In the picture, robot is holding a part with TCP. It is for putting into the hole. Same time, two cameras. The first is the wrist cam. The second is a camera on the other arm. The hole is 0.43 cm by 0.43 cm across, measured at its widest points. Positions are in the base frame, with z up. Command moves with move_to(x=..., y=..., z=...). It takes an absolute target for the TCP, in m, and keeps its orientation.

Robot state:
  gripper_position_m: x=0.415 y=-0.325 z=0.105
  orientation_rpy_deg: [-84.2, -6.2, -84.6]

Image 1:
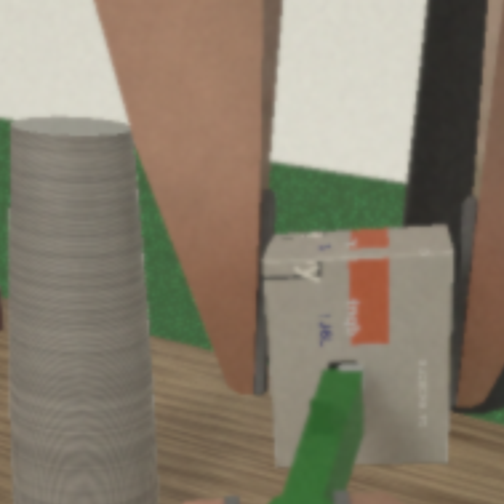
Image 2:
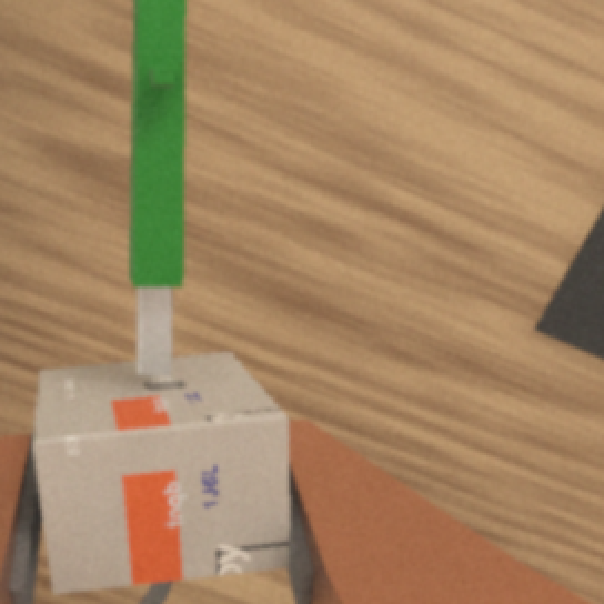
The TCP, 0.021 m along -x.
move_to(x=0.394, y=-0.325, z=0.105)
